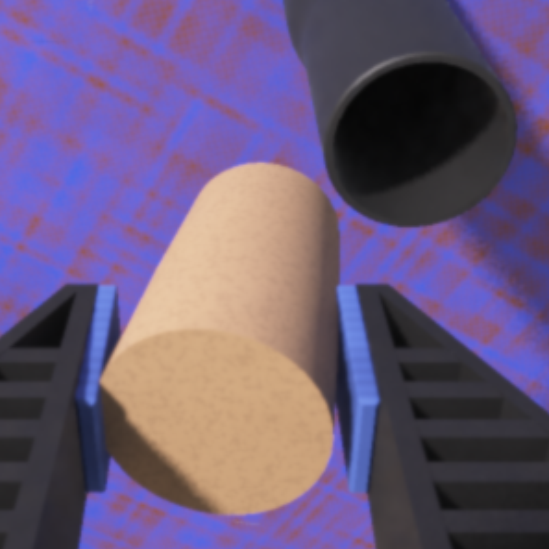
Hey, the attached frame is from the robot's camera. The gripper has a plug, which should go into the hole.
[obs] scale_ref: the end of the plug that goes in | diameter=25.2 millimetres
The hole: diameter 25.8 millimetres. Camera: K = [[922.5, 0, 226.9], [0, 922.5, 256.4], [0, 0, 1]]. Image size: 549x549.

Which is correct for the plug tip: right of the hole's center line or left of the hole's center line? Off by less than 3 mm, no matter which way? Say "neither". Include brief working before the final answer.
Leading end at (264, 231), hole at (420, 145)
Gap along the axis ≈ 4.2 mm
Pushed straight in, it lands at (263, 217)
Its miss has a component of 168.3 px left
Scale that way ≈ 6.7 px/mm
Offset = 168.3 / 6.7 = 25.1 mm
Answer: Left
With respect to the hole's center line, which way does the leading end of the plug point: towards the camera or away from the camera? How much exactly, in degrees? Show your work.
Leading end at (264, 231)
30 mm back along its center line: (232, 350)
If it were straight, that would be at (272, 355)
The difference has a component of 11.0 px towards the camera
At about 6.53 px/mm, that's 11.0 / 6.53 = 1.7 mm
Its rear end leans asin(1.7 / 30) = 3° that way, so its leading end points away from the camera
Answer: Away, 3°
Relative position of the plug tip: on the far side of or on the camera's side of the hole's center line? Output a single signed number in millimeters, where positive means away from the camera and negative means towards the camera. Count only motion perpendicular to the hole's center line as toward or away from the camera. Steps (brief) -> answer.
Leading end at (264, 231), hole at (420, 145)
Gap along the axis ≈ 4.2 mm
Pushed straight in, it lands at (263, 217)
Its miss has a component of 34.6 px away from the camera
Scale that way ≈ 5.85 px/mm
Offset = 34.6 / 5.85 = 5.9 mm
Answer: 5.9
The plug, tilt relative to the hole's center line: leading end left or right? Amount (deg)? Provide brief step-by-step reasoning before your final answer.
Leading end at (264, 231)
30 mm back along its center line: (232, 350)
If it were straight, that would be at (272, 355)
The difference has a component of 37.9 px left
At about 8.07 px/mm, that's 37.9 / 8.07 = 4.7 mm
Its rear end leans asin(4.7 / 30) = 9° that way, so its leading end points right
Answer: Right, 9°
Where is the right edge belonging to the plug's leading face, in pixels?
(338, 219)
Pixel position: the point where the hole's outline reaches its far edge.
(432, 218)
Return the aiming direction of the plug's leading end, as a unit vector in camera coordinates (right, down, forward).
[0.17, -0.51, 0.84]
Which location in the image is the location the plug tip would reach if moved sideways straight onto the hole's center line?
(425, 158)
